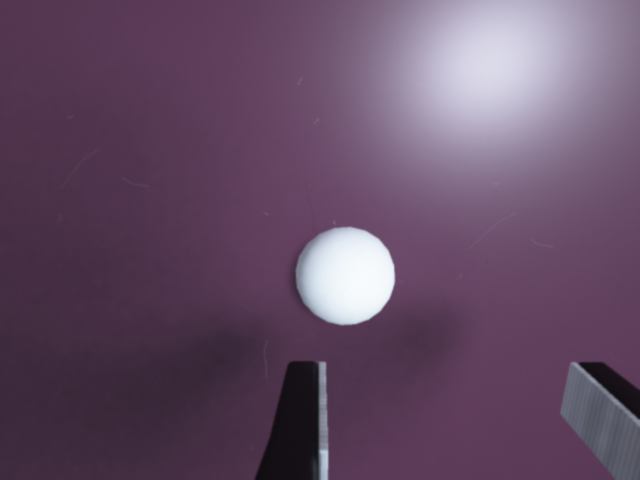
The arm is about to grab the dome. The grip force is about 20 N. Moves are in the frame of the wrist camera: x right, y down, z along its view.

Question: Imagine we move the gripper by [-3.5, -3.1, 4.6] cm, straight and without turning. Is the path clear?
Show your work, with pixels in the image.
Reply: Path of the gripper's tip: [444, 387] to [328, 272]
Height above the table: 6.1 cm to 0.9 cm
Nothing is in the way.
Answer: Yes

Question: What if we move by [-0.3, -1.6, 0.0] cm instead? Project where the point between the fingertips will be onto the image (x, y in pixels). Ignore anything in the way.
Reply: [435, 336]

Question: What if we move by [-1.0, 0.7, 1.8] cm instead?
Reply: [401, 387]

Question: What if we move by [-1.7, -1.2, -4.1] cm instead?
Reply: [425, 403]
